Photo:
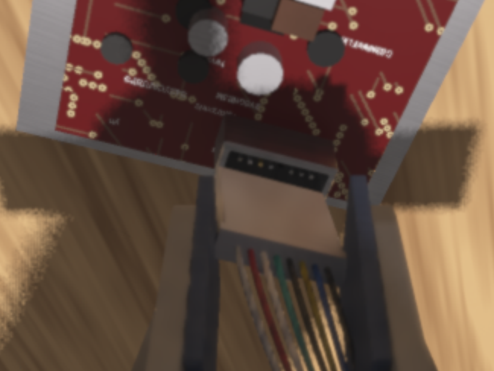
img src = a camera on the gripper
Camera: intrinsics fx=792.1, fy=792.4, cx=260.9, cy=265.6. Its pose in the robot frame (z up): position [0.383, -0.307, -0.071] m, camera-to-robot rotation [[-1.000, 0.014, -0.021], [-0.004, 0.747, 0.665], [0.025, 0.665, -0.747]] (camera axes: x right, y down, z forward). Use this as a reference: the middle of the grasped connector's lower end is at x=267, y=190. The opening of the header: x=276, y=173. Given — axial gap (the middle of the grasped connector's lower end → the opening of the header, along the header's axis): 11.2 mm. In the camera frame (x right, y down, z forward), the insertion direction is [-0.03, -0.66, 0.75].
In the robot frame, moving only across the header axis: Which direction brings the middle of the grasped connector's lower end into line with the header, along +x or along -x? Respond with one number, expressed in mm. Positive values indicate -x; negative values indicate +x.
+2
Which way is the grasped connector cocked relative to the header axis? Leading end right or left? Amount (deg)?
4° left
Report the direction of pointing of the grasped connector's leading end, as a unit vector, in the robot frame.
[0.07, 0.18, -0.98]
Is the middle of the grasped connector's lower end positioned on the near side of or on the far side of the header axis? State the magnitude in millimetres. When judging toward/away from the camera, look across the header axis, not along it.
4 mm to the near side
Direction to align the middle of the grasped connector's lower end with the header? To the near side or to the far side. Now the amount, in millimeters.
4 mm to the far side
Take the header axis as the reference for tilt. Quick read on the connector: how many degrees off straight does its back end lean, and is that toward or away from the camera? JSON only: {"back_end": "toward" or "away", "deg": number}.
{"back_end": "toward", "deg": 10}
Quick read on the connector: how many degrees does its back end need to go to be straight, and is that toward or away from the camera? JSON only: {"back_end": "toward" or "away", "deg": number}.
{"back_end": "away", "deg": 10}
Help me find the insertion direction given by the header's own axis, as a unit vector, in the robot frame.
[0.00, 0.00, -1.00]
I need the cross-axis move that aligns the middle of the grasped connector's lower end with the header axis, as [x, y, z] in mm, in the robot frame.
[-2.0, 4.2, 0.0]
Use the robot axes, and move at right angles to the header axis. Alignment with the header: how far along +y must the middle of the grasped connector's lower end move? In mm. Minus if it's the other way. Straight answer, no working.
+4
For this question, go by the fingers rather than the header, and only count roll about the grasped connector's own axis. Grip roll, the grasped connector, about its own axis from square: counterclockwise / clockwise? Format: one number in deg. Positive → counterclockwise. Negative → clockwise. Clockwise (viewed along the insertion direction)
-18
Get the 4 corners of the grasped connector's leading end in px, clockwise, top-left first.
x=217, y=165, x=323, y=192, x=314, y=215, x=210, y=188
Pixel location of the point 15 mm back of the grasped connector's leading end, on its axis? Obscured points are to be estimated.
x=277, y=233
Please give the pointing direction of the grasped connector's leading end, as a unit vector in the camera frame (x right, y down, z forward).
[-0.09, -0.52, 0.85]
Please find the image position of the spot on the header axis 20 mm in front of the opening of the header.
x=281, y=242
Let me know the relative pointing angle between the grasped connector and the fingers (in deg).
15
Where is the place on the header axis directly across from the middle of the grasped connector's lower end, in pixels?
x=278, y=210
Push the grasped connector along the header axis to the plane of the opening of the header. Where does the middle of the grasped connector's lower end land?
x=265, y=154
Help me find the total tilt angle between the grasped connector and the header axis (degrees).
11
